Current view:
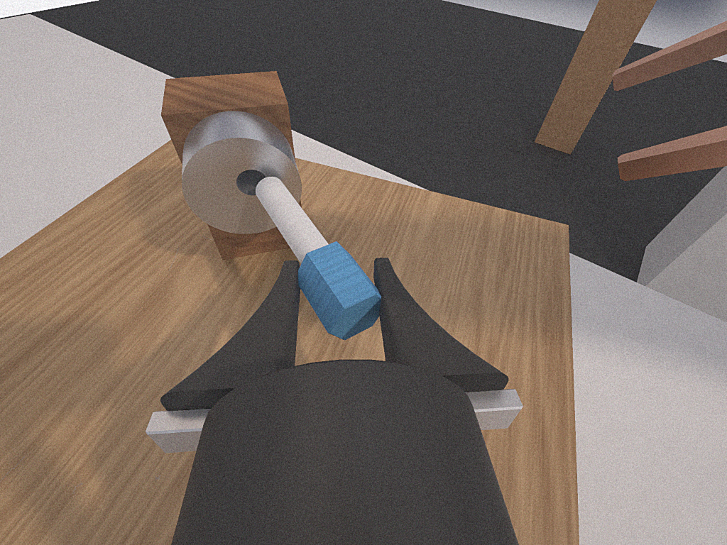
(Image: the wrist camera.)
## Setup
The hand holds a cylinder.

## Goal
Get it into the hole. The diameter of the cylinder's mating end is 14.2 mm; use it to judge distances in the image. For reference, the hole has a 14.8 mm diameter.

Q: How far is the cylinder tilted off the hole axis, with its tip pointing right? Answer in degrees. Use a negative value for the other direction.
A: -15

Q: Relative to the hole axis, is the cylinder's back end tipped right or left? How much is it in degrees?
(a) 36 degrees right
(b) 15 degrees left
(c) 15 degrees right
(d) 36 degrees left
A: c

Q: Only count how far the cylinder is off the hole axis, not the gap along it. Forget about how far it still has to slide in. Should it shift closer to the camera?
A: Yes

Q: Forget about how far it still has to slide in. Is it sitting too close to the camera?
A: No

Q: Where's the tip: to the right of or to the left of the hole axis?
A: right

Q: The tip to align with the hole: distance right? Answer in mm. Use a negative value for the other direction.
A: -7.1
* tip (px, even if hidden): (268, 187)
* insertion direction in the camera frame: [-0.29, -0.75, 0.59]
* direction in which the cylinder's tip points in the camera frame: [-0.52, -0.68, 0.52]
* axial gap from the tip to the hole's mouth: 2.7 mm
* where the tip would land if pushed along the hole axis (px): (267, 184)
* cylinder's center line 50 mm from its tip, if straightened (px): (283, 259)
